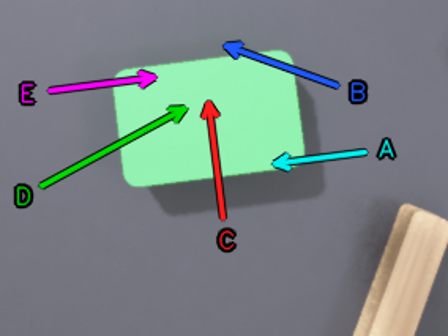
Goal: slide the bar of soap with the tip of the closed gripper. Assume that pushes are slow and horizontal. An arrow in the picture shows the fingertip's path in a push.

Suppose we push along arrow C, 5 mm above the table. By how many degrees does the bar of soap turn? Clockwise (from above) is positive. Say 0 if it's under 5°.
0
